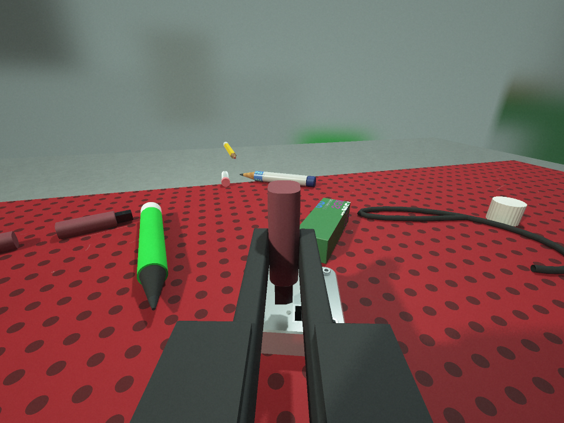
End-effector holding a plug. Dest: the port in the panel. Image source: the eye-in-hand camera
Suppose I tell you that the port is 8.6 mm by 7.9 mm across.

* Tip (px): [283, 298]
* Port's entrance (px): [303, 313]
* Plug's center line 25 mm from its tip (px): [283, 248]
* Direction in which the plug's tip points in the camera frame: [0.00, 0.91, 0.42]
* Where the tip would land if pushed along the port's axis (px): [283, 313]
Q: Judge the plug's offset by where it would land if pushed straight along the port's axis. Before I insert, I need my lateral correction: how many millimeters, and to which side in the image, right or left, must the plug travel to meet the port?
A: 8.9 mm, right
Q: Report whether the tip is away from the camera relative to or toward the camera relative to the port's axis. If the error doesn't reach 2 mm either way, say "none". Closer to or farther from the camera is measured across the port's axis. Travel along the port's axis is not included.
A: none
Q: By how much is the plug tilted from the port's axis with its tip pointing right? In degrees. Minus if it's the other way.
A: 0.3
